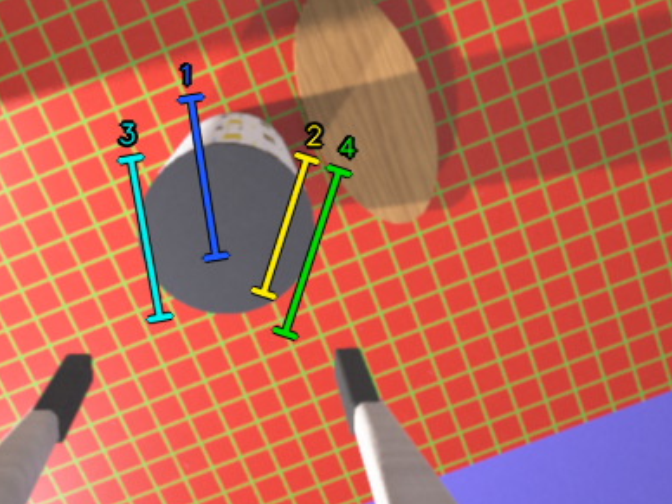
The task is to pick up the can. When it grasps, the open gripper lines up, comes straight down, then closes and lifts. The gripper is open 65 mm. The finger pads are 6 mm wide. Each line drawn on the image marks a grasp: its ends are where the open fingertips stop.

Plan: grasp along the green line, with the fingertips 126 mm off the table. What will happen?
The fingers miss it, and close on air.
